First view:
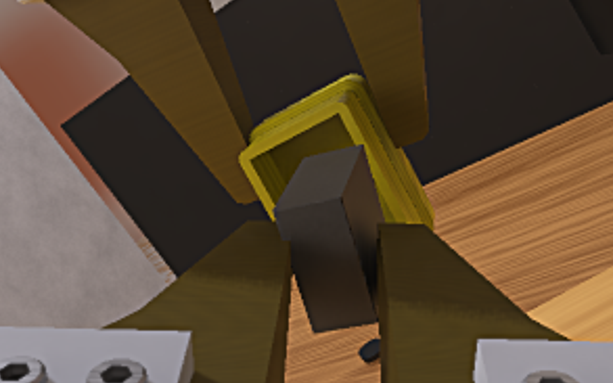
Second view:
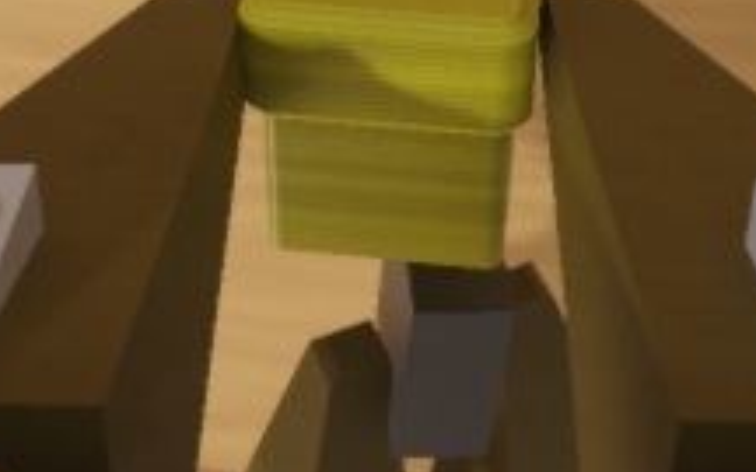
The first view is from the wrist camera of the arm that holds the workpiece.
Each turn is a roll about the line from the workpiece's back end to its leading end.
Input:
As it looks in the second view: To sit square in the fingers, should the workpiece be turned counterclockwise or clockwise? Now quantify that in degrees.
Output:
17° counterclockwise
